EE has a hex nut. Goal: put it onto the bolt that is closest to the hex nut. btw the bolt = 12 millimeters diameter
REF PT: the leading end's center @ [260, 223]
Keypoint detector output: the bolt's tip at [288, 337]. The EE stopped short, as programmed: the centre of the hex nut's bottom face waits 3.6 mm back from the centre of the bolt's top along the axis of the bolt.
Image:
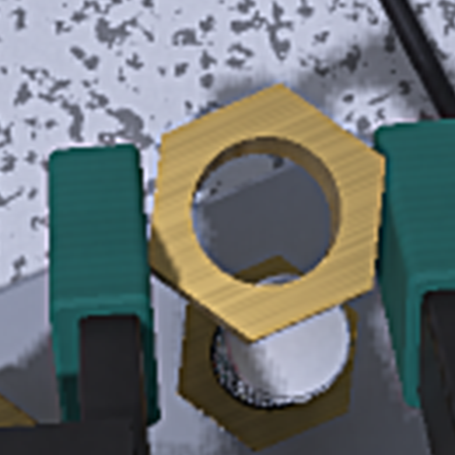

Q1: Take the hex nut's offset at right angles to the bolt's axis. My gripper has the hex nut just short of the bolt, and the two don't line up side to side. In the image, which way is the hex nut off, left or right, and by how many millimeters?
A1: Left, 2.7 mm
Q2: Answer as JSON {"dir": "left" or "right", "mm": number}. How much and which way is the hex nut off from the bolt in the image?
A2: {"dir": "left", "mm": 2.7}
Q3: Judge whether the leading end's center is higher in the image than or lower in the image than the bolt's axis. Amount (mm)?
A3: higher, 10.1 mm
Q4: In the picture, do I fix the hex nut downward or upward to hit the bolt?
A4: Fix it downward in the picture.
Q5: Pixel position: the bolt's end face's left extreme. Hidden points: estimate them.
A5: [226, 337]
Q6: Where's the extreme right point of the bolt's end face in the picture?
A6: [350, 337]
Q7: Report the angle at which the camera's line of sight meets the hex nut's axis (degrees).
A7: 7°
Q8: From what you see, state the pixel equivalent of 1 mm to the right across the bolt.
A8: 10.9
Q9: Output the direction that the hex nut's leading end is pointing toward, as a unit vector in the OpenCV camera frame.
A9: [0.01, 0.07, 1.00]
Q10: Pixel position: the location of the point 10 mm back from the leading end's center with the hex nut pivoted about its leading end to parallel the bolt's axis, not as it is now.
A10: [266, 211]
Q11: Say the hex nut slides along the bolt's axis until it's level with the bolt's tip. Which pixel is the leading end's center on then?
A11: [258, 228]
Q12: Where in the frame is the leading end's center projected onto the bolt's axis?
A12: [291, 335]
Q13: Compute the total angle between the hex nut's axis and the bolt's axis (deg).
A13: 0°
